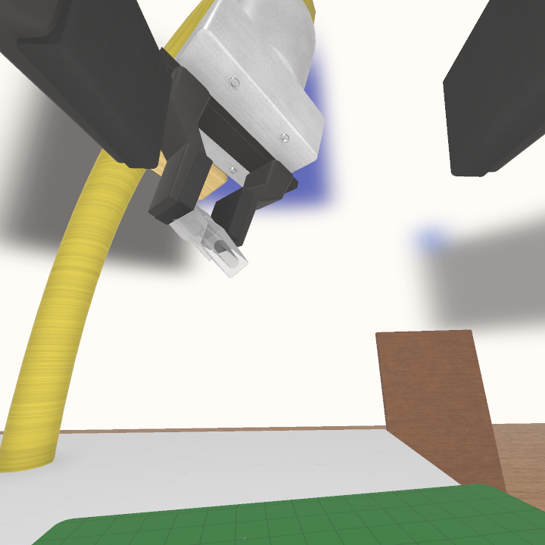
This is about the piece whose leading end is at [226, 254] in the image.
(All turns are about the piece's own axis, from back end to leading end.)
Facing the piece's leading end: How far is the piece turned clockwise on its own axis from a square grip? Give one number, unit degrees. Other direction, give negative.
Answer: 19
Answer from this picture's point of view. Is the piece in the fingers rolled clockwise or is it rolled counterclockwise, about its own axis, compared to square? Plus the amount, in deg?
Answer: clockwise, 19°
